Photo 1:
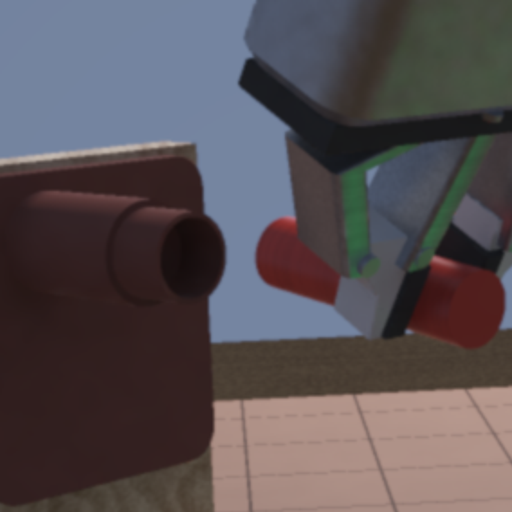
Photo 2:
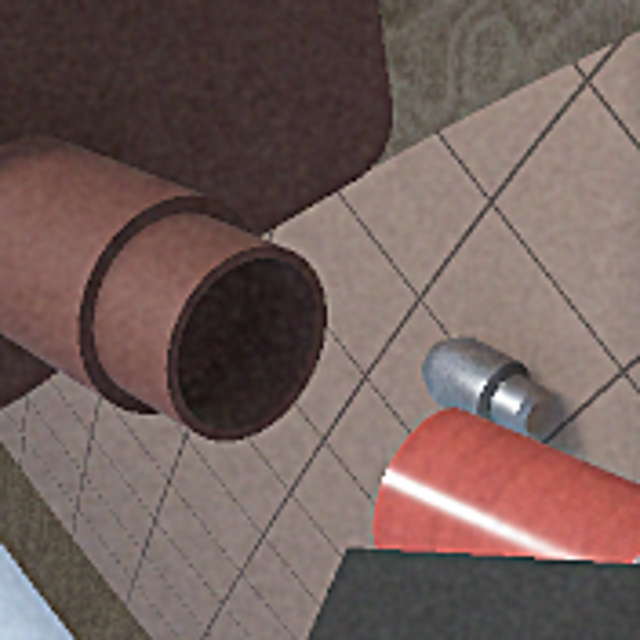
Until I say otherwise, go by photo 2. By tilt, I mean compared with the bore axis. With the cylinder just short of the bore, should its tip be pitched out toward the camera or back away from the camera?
Back away from the camera

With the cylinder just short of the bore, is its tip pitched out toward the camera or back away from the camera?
Out toward the camera

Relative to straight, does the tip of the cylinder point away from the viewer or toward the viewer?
toward

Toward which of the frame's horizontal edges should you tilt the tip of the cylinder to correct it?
Toward the top edge

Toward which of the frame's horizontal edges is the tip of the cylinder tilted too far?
Toward the bottom edge

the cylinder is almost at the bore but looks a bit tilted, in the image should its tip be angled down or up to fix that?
its tip should be angled up.

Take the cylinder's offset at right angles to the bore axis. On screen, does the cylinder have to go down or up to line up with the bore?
Up

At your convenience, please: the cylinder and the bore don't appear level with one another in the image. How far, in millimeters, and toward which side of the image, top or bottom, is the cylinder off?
Toward the bottom, 4.4 mm
